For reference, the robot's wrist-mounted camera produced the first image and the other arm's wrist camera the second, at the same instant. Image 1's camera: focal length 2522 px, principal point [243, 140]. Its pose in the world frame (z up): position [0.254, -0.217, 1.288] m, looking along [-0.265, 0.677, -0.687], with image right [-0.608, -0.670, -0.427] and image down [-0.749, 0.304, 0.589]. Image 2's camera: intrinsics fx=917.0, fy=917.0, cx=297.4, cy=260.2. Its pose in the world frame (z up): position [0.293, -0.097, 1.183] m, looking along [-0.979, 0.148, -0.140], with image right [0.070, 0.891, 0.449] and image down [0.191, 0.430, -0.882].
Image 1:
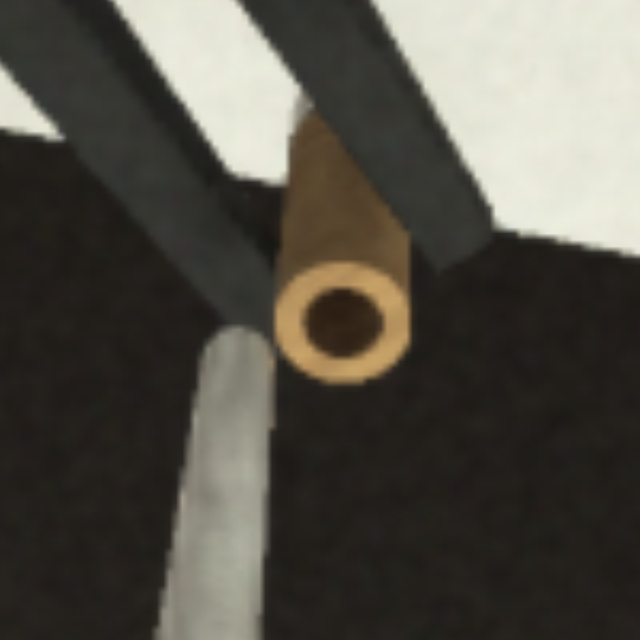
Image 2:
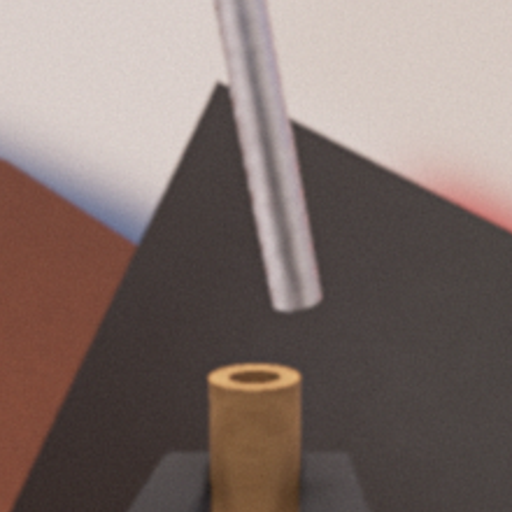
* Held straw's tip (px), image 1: [238, 362]
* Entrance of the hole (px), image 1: [342, 323]
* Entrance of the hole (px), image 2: [254, 376]
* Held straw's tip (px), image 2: [297, 299]
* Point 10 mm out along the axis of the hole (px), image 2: [254, 297]
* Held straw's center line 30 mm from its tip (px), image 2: [247, 38]
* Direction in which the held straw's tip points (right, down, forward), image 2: [0.17, 0.92, 0.35]
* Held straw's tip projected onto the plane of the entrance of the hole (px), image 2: [297, 391]
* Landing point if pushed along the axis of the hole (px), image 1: [245, 294]

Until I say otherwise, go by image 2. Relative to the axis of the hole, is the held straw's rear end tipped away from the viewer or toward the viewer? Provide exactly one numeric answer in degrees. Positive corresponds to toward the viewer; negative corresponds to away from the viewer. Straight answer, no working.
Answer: 12.4

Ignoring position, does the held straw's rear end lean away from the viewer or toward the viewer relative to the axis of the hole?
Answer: Toward

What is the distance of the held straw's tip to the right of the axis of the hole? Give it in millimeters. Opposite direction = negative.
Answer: 5.1

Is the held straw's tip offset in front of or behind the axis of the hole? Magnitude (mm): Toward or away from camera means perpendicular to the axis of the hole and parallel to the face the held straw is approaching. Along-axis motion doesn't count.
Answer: In front, 6.6 mm

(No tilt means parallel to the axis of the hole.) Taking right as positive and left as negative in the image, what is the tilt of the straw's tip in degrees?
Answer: 10.2°

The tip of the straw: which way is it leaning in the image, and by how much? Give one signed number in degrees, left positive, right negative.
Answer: -10.2°
